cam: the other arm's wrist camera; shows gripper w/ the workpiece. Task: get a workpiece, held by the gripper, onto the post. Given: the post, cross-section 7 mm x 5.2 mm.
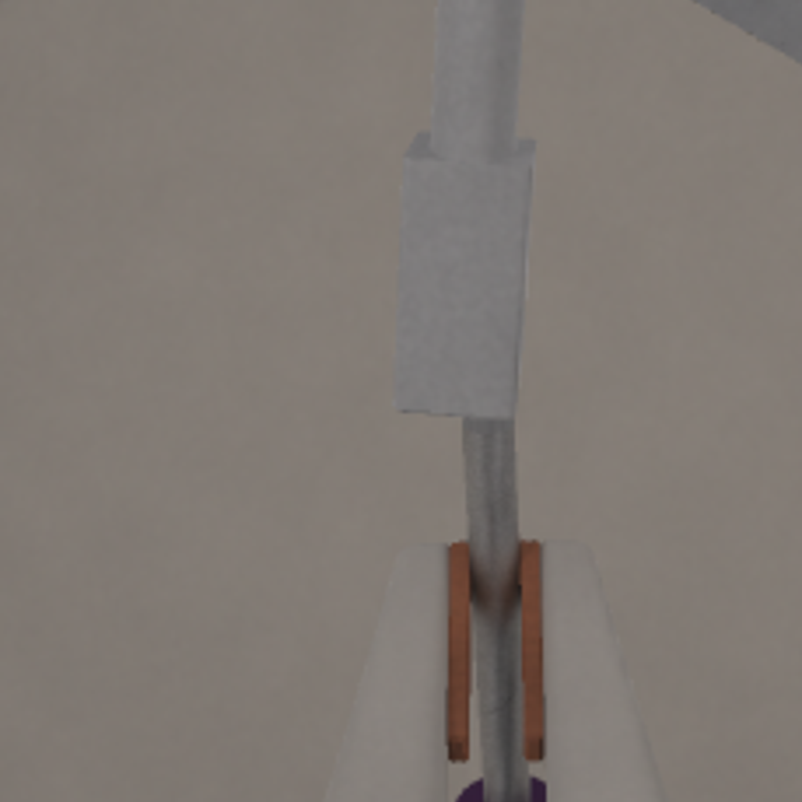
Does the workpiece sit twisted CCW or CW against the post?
It sits twisted 4° CW.
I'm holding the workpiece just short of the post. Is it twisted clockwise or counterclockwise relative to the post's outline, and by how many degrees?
Clockwise, 4 degrees.
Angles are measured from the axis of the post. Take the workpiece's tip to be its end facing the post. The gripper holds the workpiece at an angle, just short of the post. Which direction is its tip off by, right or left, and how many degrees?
Left, 6 degrees
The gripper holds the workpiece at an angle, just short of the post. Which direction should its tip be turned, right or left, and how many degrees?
Right, 6 degrees
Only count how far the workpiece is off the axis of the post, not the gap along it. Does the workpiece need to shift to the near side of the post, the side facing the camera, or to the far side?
far
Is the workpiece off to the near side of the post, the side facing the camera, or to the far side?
near
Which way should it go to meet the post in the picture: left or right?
Right
